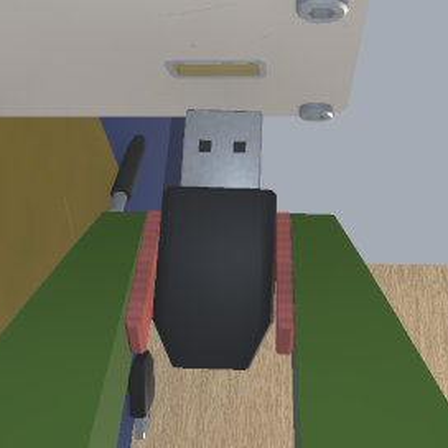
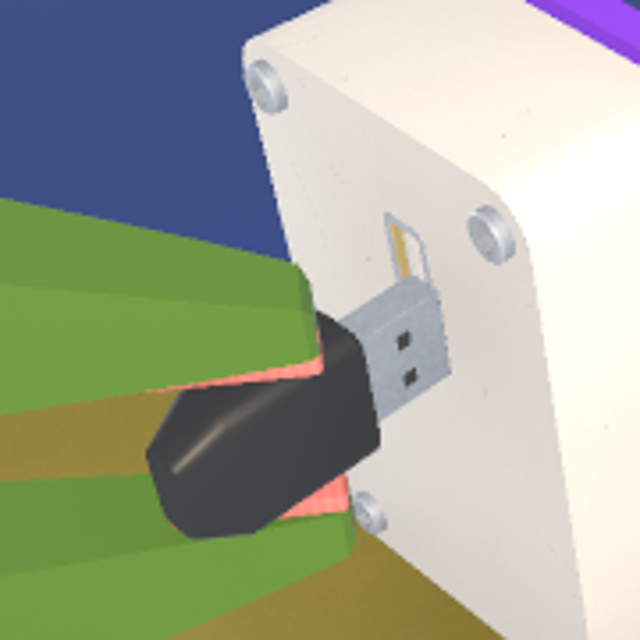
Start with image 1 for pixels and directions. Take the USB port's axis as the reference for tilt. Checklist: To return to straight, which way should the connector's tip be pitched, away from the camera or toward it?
The tip should be pitched 4° away from the camera.
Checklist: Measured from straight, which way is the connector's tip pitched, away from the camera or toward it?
The tip is pitched 4° toward the camera.
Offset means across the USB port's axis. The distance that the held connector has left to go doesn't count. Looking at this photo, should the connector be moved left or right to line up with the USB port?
It should be moved left.
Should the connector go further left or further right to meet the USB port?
left
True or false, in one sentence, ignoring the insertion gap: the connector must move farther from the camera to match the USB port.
False, it must not move farther from the camera.
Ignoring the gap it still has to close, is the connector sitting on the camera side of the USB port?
No
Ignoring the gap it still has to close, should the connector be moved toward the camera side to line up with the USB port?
Yes
